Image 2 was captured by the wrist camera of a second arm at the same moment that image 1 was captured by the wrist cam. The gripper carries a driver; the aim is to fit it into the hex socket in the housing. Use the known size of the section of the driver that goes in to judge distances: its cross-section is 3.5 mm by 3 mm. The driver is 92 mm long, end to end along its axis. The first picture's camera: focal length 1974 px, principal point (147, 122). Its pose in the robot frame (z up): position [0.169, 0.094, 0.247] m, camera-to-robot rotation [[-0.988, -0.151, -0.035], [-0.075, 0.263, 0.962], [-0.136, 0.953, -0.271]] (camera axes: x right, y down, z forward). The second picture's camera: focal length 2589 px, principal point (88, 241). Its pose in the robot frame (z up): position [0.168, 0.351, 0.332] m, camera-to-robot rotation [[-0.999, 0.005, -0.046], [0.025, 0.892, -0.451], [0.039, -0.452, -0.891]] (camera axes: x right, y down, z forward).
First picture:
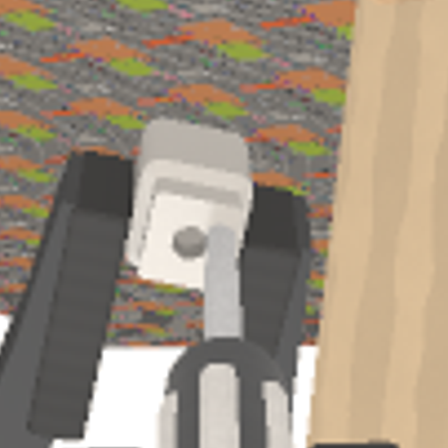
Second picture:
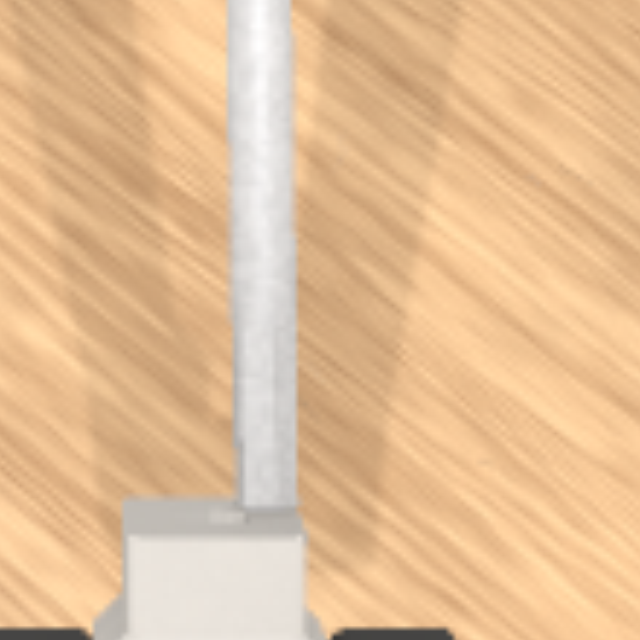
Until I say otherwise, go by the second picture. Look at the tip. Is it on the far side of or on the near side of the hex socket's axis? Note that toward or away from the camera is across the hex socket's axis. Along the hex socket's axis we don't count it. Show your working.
The second picture: tip at (266, 508), hex socket at (211, 516)
The first picture: tip at (220, 237), hex socket at (189, 243)
Let g be the gap along the axis, d the offset away from the second picture's camera, and s the offset to the right in the second picture
s ≈ 3.0 mm
In the second picture it looks 0.5 mm out along the axis: 0.98 g + 0.2 d = 0.5
In the first picture it looks -0.5 mm out along the axis: 0.35 g - 0.9 d + 0.27 s = -0.5
Solving: g = 0.2 mm, d = 1.5 mm
Answer: far side
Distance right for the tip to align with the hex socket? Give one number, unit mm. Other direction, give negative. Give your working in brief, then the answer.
Tip at (266, 508), hex socket at (211, 516)
Gap along the axis ≈ 0.2 mm
Pushed straight in, it lands at (266, 511)
Its miss has a component of 55.2 px right
Scale that way ≈ 18.61 px/mm
Offset = 55.2 / 18.61 = 3.0 mm
Answer: -3.0
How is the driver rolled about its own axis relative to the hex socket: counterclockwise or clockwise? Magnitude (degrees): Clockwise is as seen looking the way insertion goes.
Hard to tell from this view: probably between 5 degrees counterclockwise and 39 degrees counterclockwise. I'd look again from closer, or from another side.
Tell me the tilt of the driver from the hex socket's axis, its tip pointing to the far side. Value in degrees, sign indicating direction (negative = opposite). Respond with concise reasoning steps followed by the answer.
If it were straight, the driver would be seen about 78° from end-on
It's seen about 80° from end-on
Its back end leans 80 - 78 = 2° to the far side, so its tip points to the near side
Answer: -2
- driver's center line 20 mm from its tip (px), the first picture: (222, 303)
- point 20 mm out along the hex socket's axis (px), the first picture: (191, 314)
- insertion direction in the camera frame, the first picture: [0.01, -0.29, 0.96]
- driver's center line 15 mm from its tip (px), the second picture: (262, 231)
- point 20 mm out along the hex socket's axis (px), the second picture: (213, 143)
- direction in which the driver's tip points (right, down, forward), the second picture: [0.02, 1.00, 0.07]
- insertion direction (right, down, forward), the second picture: [0.00, 1.00, 0.10]
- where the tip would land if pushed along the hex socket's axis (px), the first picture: (220, 236)
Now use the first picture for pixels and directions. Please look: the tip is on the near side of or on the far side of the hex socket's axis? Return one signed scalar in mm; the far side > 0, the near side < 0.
-0.5
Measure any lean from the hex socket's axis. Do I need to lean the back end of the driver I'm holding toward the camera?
No.
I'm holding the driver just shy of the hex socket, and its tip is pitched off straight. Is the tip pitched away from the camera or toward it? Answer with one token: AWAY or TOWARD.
AWAY
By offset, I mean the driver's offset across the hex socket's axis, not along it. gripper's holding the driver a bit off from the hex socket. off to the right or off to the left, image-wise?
to the right
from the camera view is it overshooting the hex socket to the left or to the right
to the right
